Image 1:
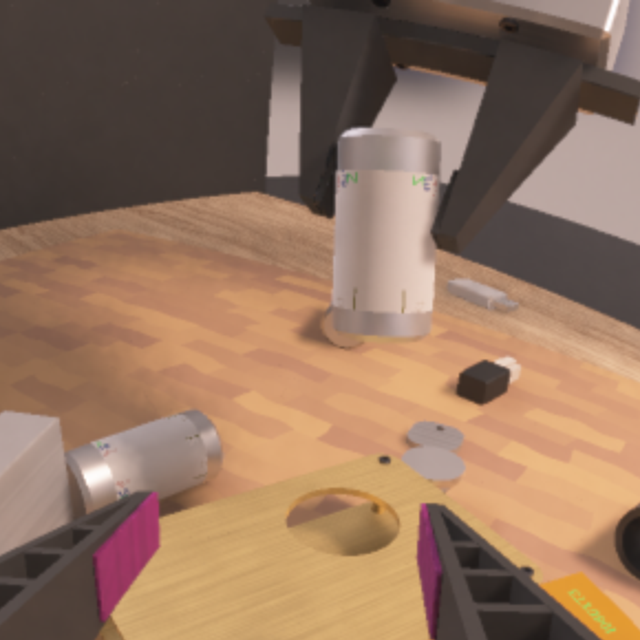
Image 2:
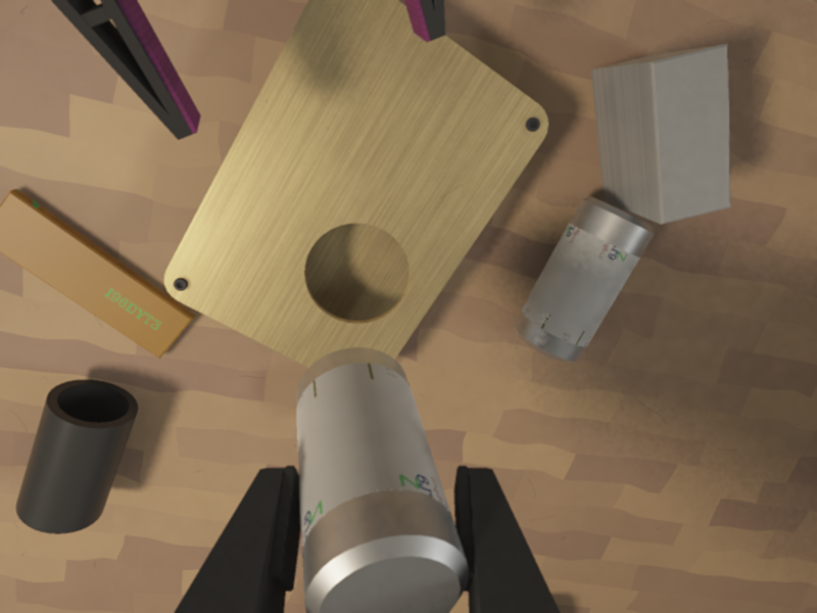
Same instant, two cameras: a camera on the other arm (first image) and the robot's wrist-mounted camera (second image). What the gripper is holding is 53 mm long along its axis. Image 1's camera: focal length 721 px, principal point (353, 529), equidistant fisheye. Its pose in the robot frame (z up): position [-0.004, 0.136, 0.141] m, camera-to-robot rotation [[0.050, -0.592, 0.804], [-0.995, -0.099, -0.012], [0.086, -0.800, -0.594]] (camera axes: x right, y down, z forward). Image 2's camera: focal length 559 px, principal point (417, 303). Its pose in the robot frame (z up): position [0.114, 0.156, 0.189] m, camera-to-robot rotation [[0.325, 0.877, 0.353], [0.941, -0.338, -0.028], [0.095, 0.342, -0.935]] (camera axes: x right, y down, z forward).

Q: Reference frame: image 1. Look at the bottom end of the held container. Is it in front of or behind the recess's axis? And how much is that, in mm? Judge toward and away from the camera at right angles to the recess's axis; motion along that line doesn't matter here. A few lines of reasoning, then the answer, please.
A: Image 1: leading end at (380, 335), recess at (343, 519)
Image 2: leading end at (352, 388), recess at (357, 274)
Let g be the gap along the axis, d the offset away from image 1's camera, and s the offset to the right in image 1
s ≈ 4.9 mm
In image 1 it looks 48.4 mm out along the axis: 0.81 g + 0.58 d - 0.01 s = 48.4
In image 2 it looks 26.3 mm out along the axis: 0.29 g + 0.89 d + 0.35 s = 26.3
Solving: g = 52.2 mm, d = 10.6 mm
Final answer: Behind, 10.6 mm
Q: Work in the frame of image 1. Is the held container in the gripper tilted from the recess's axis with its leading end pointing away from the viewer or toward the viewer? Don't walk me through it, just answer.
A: Toward
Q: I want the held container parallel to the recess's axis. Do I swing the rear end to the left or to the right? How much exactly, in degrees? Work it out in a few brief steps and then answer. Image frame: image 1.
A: Leading end at (380, 335)
50 mm back along its center line: (389, 143)
If it were straight, that would be at (402, 144)
The difference has a component of 12.1 px to the left
At about 4.15 px/mm, that's 12.1 / 4.15 = 2.9 mm
Its rear end leans asin(2.9 / 50) = 3° that way, so its leading end points to the right
Final answer: Right, 3°
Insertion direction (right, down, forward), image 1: [-0.09, 0.80, 0.59]
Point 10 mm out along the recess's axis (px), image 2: (357, 284)
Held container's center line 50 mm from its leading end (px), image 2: (388, 587)
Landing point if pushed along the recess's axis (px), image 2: (354, 309)
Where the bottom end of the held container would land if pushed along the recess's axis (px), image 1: (362, 500)
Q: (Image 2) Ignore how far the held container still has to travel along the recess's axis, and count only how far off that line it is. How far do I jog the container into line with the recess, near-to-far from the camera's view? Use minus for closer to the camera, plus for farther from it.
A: -11.5 mm
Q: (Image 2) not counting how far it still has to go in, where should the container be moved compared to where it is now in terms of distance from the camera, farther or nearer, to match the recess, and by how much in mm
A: nearer, 11.5 mm
